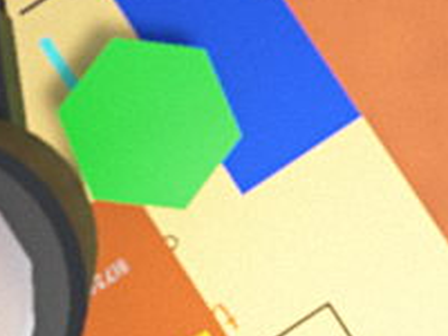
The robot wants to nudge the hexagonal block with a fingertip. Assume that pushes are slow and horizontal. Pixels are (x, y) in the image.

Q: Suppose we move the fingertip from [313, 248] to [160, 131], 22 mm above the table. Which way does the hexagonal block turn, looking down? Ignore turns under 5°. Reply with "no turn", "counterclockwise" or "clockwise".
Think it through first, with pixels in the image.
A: In the image, it goes mostly left.
The center of mass is at [148, 122].
The push's line passes through the center of mass.
Pushing left, through the center of mass, slides it with almost no turn.
Answer: no turn
